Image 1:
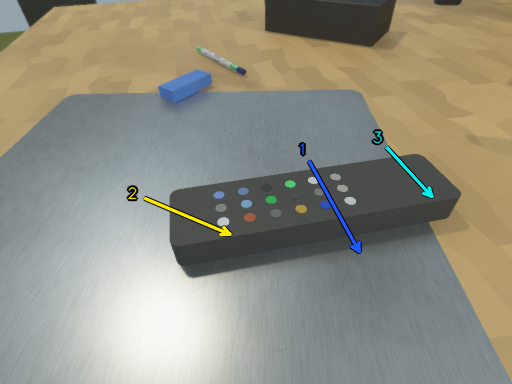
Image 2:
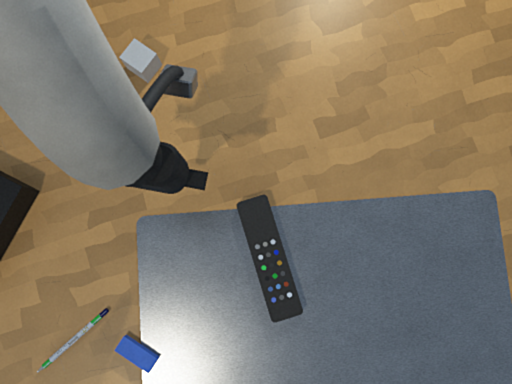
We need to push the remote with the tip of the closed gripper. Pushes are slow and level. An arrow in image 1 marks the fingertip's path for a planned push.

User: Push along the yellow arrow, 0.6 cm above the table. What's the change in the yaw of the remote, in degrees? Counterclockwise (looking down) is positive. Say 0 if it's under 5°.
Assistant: 14
